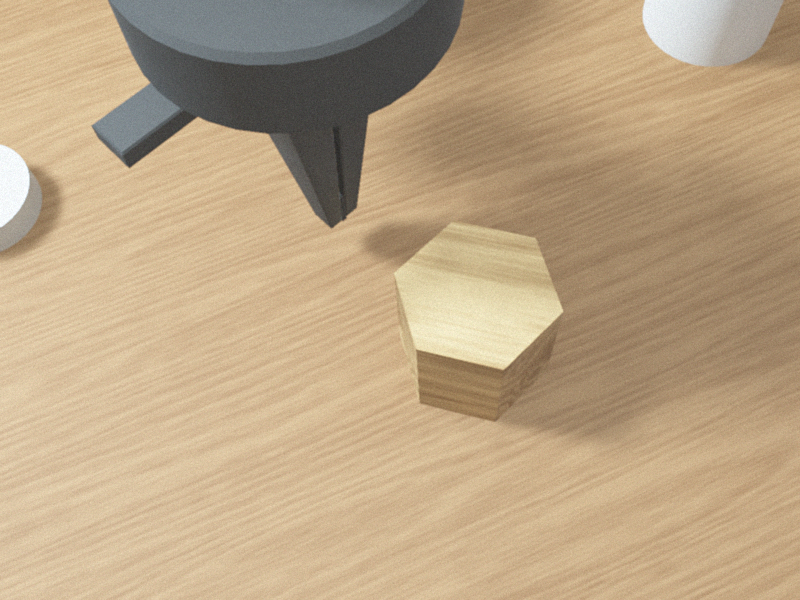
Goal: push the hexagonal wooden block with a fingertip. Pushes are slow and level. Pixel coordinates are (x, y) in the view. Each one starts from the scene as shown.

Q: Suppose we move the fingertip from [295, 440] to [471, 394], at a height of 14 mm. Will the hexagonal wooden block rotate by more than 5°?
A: Yes

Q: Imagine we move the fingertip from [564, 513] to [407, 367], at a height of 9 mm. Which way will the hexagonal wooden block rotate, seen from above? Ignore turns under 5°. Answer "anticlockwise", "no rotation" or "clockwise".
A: clockwise

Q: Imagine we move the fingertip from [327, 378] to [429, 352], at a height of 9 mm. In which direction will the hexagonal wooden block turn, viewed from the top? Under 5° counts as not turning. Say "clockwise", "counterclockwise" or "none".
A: none
